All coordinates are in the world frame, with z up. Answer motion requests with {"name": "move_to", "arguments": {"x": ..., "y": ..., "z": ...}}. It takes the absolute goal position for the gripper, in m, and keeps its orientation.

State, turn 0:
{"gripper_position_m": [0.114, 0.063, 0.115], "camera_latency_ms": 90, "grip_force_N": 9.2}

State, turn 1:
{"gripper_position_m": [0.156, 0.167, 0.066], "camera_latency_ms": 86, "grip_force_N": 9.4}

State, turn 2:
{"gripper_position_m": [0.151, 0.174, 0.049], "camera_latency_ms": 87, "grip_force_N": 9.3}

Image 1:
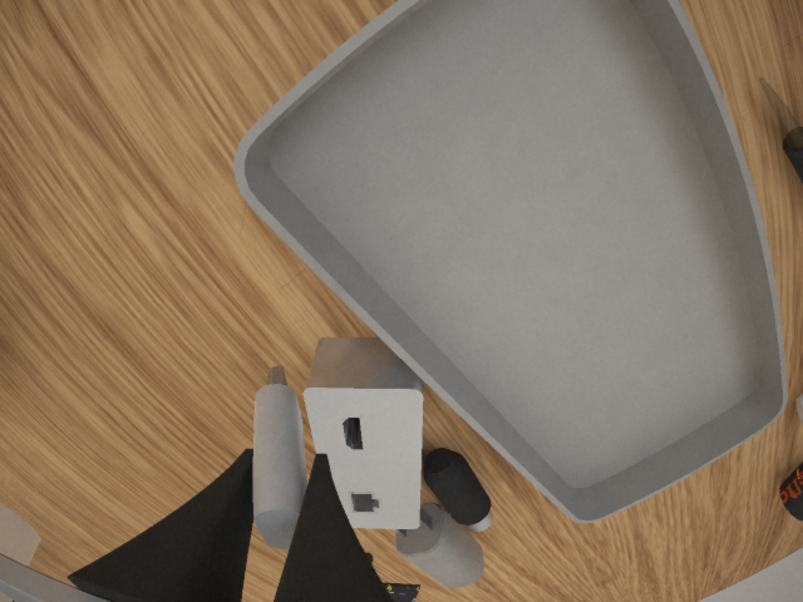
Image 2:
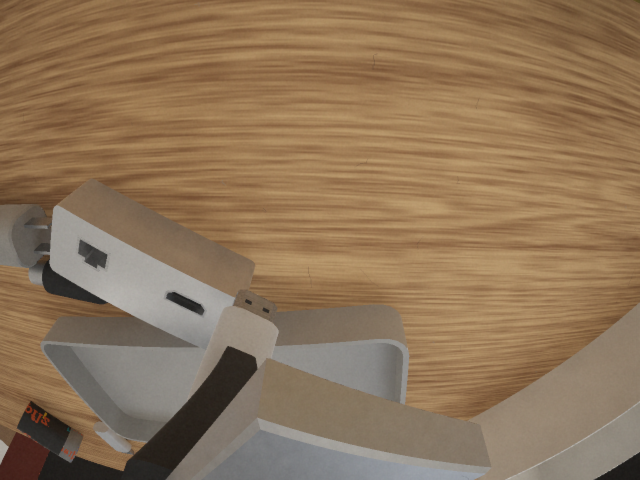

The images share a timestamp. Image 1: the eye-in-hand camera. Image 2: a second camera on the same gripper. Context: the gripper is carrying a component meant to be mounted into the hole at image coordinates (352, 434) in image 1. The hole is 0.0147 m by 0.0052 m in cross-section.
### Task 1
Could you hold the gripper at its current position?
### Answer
{"name": "move_to", "arguments": {"x": 0.151, "y": 0.174, "z": 0.049}}
